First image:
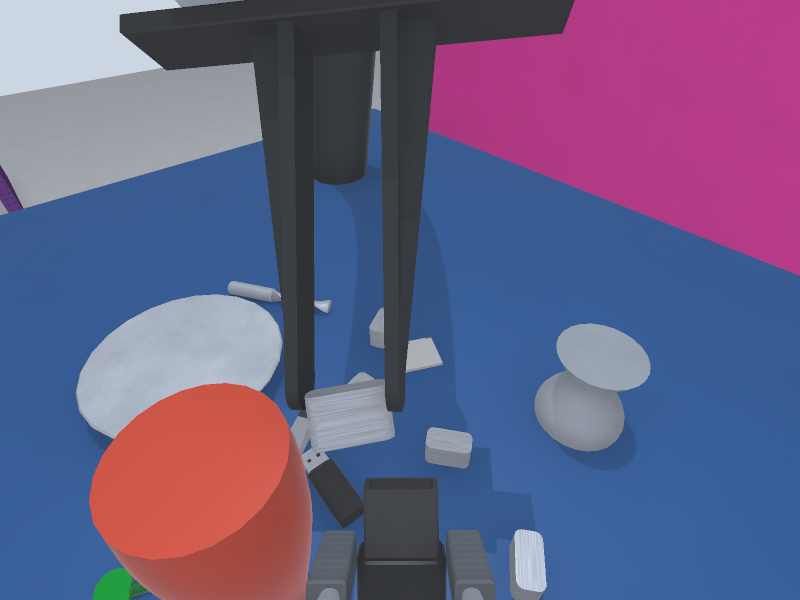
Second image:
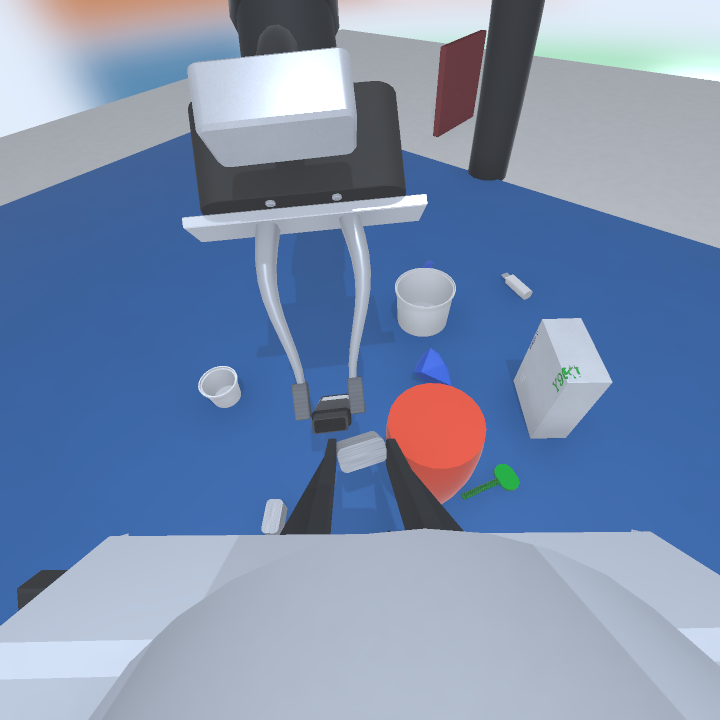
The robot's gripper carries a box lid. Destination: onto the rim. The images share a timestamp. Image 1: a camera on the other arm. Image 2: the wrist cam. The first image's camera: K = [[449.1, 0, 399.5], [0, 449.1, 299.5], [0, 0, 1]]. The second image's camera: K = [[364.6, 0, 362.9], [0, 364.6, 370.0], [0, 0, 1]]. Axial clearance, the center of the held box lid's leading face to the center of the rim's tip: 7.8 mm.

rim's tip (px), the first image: (400, 483)
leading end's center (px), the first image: (353, 440)
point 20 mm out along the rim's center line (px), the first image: (400, 406)
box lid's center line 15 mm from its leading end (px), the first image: (346, 388)
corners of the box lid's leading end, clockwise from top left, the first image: (313, 441), (391, 427), (396, 438), (311, 454)
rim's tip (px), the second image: (330, 425)
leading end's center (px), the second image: (357, 447)
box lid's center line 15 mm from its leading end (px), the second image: (362, 454)
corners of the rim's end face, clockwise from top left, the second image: (311, 420), (347, 415), (348, 430), (313, 434)
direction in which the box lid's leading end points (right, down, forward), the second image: [-0.17, -0.04, 0.99]
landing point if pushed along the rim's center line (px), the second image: (357, 443)
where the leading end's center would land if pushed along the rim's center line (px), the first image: (354, 467)
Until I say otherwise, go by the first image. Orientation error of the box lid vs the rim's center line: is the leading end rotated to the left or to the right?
right
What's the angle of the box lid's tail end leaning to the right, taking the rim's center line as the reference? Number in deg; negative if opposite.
-8
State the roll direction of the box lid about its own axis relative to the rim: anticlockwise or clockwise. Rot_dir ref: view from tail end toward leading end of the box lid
anticlockwise
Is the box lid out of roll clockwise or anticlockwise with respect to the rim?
anticlockwise
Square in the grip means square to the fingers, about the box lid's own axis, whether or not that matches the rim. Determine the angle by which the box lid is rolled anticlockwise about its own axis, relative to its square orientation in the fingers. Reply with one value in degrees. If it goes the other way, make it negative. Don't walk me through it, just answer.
16
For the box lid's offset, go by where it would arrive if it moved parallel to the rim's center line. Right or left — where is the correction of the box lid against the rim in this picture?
Right
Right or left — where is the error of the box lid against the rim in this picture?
Left
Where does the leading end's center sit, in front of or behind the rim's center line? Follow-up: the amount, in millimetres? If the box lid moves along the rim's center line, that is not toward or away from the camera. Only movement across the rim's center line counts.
behind, 12.4 mm
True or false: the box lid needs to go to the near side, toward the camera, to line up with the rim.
True
